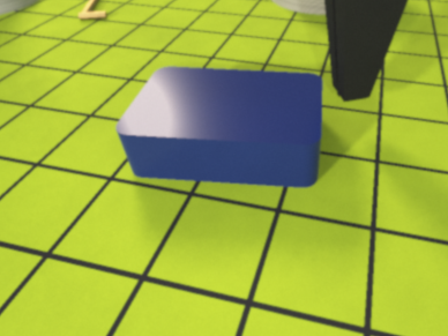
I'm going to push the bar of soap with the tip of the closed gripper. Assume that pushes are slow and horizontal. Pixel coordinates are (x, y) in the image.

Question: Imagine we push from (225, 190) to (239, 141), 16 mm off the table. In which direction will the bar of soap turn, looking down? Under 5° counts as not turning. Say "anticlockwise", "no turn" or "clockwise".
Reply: anticlockwise

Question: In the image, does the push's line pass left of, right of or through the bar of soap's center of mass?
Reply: Right of it

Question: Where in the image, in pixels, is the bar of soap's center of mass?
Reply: (231, 121)

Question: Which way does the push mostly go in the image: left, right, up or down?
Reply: up
